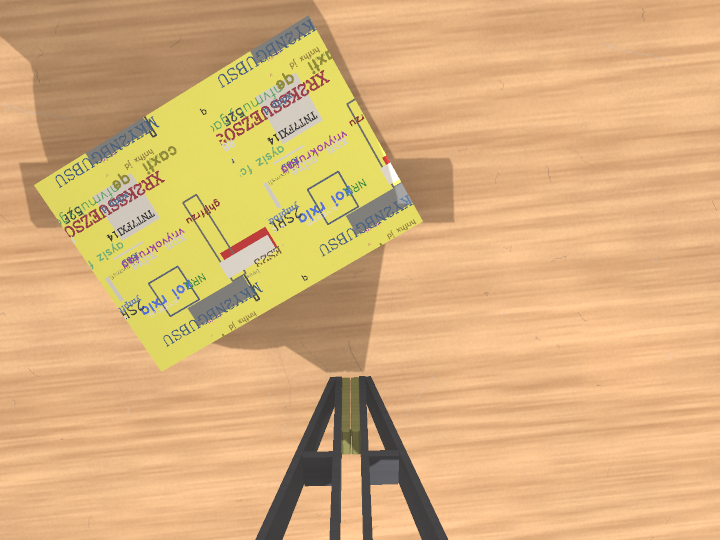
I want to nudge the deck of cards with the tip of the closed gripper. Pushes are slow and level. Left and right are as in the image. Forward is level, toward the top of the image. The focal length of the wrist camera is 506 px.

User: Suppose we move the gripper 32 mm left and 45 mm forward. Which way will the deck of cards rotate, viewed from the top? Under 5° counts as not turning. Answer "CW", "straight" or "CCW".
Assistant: CW
